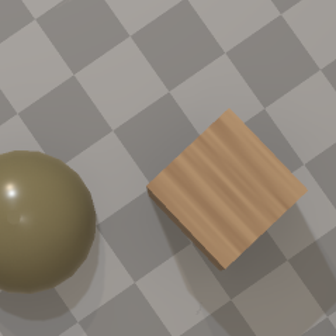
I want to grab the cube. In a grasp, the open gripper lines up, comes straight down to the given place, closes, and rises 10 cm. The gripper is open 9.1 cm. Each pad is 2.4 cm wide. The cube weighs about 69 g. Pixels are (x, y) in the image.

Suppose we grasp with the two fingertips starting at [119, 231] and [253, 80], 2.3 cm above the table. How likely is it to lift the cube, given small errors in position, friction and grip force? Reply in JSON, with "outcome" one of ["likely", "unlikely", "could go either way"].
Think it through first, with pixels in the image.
Way in: clear.
The fingers overlap it by 2.6 cm from their tips.
Width at the pads: 4.9 cm
Once gripped, the pads press on it head-on.
Weight: about 69 g
Center of mass: [224, 193], 2.1 cm horizontally from the middle of where it's gripped
The pads can hold that.
Answer: {"outcome": "likely"}
